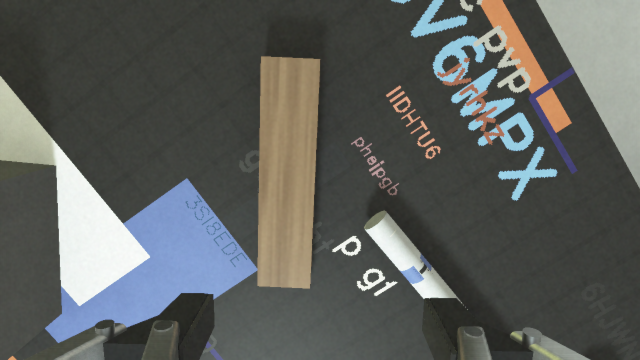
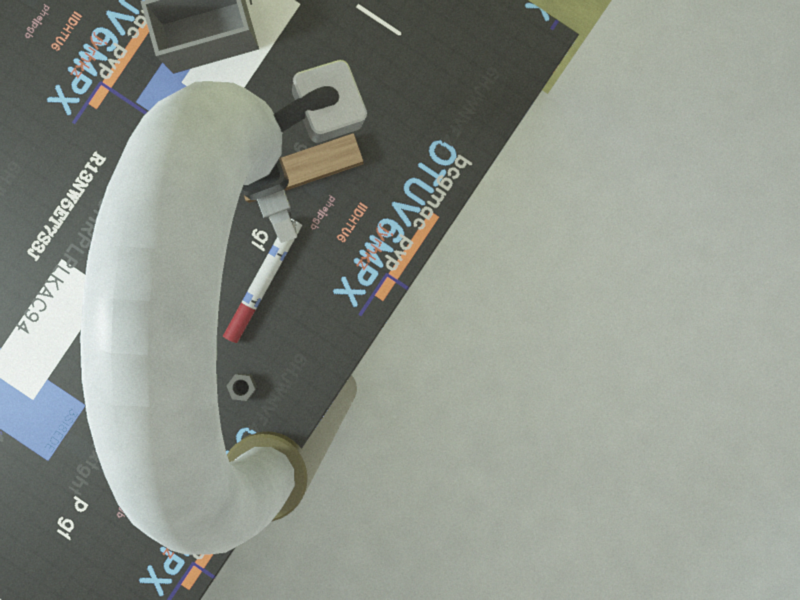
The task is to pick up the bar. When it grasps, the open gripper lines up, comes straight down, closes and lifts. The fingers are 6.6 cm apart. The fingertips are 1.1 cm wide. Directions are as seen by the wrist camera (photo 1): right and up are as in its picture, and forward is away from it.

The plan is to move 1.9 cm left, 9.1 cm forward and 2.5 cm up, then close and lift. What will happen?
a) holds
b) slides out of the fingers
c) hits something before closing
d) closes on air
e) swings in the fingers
d
